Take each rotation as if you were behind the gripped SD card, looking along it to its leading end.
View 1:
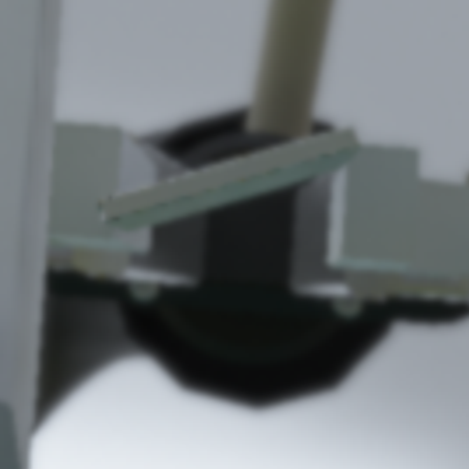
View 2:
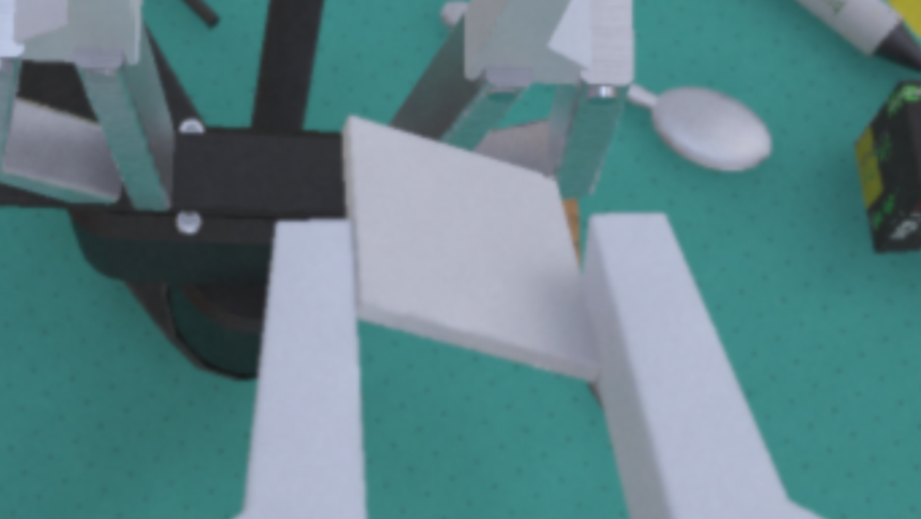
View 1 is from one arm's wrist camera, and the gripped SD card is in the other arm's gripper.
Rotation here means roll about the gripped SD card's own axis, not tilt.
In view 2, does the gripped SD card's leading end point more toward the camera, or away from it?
Away

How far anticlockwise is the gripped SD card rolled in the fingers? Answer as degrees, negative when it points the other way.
-20.9

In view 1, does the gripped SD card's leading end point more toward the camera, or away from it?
Toward
